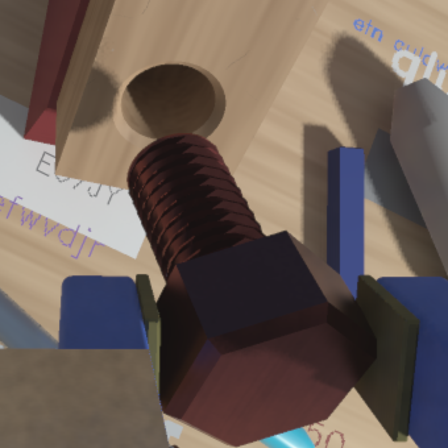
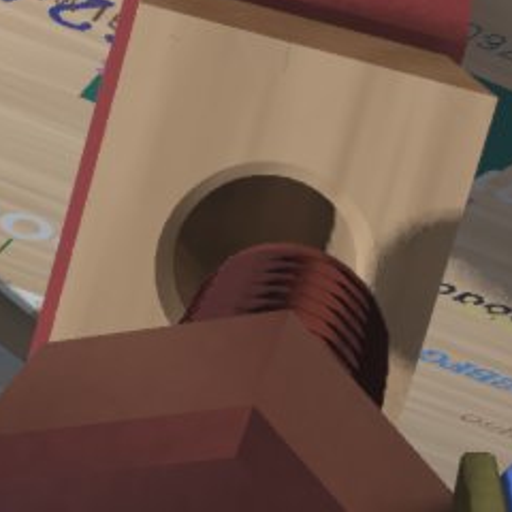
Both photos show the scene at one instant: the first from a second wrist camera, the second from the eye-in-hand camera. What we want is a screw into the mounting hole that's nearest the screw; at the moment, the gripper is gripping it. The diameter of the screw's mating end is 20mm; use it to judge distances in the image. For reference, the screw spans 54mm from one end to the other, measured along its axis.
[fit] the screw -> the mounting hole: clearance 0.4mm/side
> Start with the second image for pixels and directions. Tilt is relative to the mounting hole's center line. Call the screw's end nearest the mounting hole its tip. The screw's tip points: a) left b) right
b
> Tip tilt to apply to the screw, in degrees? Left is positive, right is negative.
+13°
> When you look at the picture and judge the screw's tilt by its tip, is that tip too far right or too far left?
The tip is too far right.
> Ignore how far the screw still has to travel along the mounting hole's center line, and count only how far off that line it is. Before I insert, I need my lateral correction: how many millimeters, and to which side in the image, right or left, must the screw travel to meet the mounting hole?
0.9 mm, left
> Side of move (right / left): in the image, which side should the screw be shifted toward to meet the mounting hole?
Left
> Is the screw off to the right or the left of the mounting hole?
It's off to the right.
